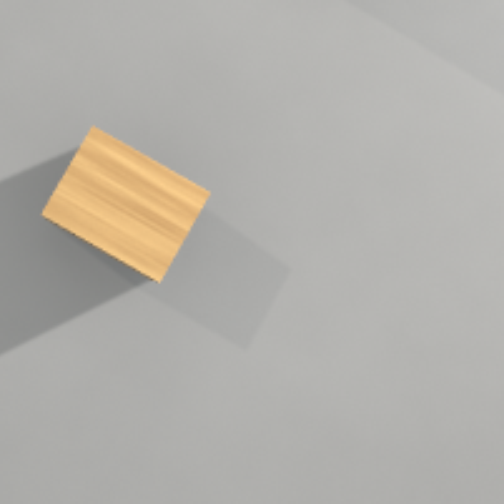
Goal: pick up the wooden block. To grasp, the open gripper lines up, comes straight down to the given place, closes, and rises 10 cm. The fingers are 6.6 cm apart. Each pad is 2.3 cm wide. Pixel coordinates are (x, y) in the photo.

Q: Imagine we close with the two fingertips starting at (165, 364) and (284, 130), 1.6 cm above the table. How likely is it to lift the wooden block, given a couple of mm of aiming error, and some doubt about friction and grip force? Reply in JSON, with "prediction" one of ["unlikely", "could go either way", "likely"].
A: {"prediction": "could go either way"}
